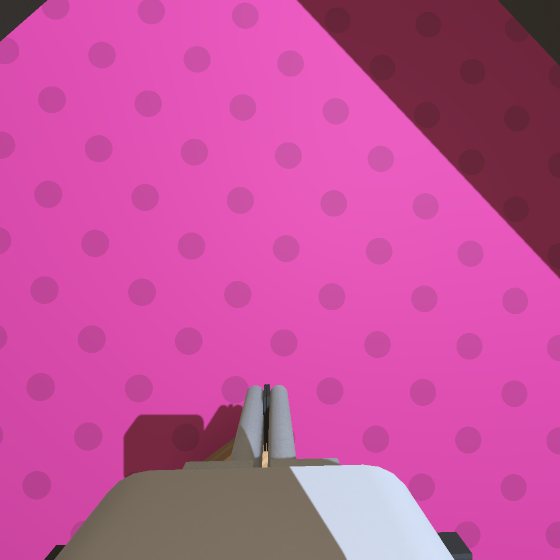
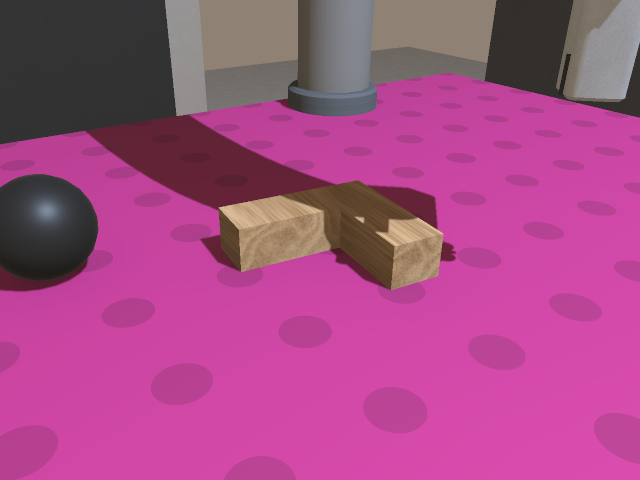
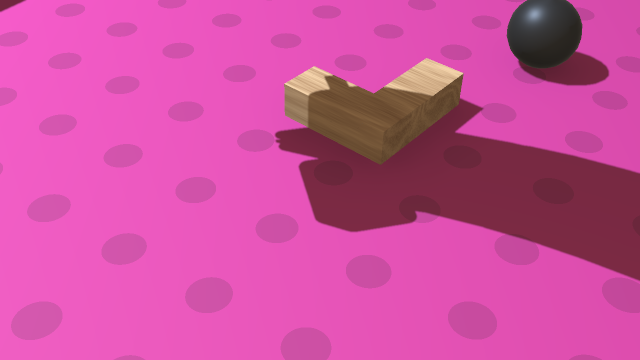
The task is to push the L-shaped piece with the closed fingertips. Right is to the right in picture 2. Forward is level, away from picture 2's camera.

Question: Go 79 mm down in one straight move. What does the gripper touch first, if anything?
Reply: Nothing
